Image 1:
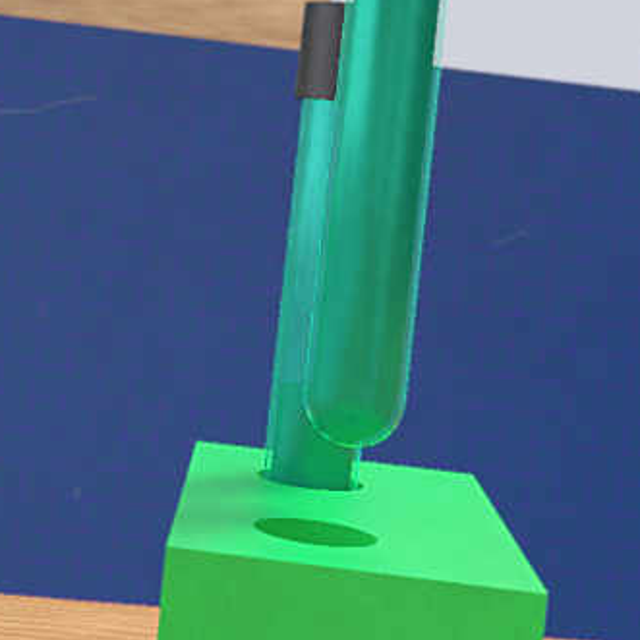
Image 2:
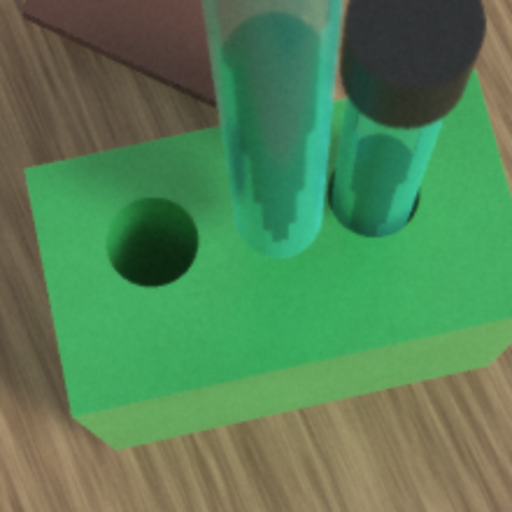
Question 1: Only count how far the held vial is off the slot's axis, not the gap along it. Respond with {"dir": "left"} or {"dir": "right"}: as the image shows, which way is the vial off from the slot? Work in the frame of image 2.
{"dir": "right"}
